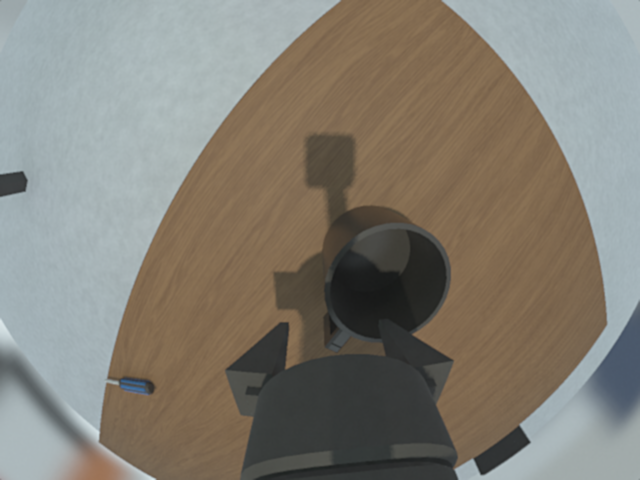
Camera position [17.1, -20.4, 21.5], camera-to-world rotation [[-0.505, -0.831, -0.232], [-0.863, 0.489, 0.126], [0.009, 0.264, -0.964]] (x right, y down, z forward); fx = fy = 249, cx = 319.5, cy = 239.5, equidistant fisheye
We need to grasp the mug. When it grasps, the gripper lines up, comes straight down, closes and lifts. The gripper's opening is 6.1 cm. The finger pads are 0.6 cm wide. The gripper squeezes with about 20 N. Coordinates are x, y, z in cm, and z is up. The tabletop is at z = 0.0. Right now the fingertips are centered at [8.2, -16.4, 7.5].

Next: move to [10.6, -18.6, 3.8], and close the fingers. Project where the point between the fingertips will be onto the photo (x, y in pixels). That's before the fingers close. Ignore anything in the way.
[341, 260]

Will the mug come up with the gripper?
Yes

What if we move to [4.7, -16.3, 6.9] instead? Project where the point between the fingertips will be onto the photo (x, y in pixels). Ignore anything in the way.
[354, 352]

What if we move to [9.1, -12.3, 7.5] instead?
[276, 339]

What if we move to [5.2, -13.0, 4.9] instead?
[314, 348]

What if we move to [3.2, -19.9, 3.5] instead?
[392, 319]
